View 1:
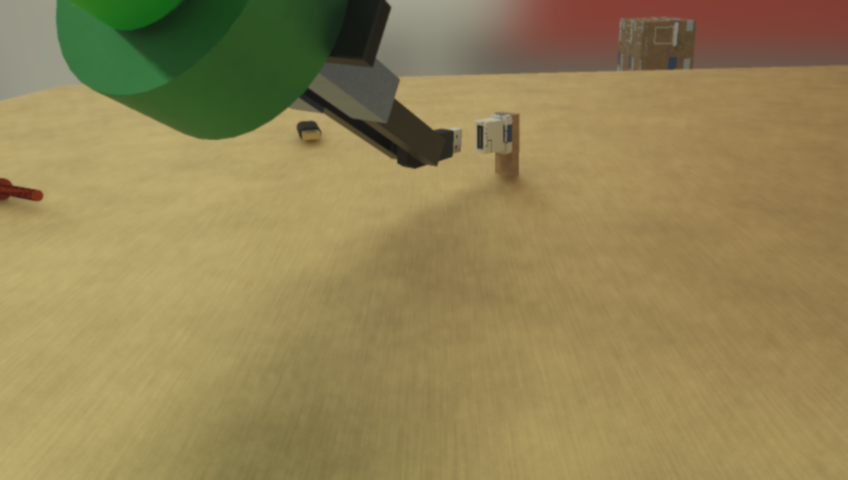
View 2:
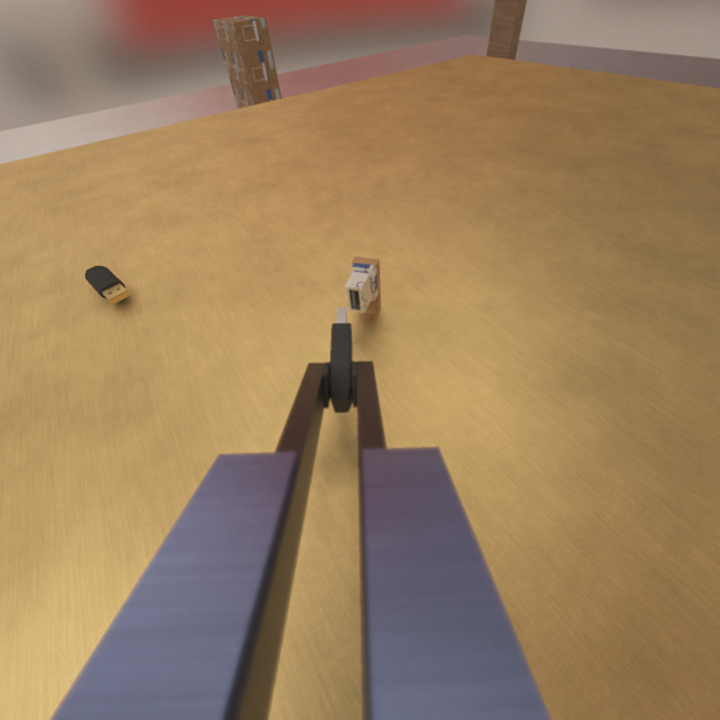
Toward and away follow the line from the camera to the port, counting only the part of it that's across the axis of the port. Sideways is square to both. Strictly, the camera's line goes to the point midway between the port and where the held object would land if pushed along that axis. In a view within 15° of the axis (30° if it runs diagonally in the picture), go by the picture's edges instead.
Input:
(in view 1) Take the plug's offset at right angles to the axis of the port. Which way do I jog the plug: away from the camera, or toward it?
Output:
toward

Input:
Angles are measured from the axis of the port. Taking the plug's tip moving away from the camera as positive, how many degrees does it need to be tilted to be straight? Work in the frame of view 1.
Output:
-20°

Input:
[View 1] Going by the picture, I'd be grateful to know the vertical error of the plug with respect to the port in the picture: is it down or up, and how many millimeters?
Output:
Up, 0.9 mm

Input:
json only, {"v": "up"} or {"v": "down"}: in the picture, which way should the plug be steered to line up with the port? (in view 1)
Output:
{"v": "down"}

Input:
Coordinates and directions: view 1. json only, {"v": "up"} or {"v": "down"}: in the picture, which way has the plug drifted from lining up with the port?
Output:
{"v": "up"}

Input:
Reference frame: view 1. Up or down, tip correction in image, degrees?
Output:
Down 3°
